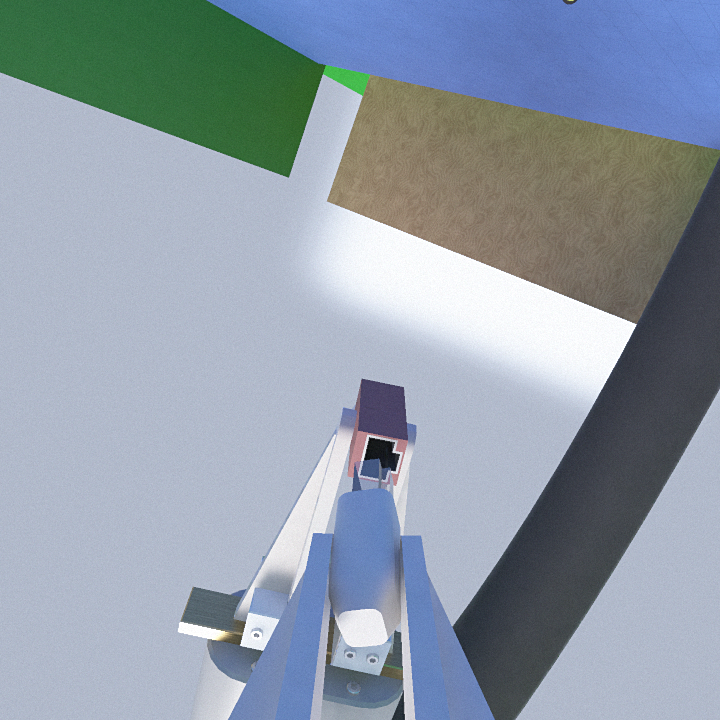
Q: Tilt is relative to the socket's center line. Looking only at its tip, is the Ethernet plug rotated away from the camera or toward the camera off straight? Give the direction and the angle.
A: Toward the camera, 7°

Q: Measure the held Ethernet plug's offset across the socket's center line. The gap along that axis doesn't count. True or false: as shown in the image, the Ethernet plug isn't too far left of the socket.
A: False

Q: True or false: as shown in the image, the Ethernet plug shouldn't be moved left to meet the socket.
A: True

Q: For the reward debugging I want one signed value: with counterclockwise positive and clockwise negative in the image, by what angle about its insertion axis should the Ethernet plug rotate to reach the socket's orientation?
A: -23°

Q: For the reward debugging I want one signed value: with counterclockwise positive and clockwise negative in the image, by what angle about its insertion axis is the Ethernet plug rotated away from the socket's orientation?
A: 23°
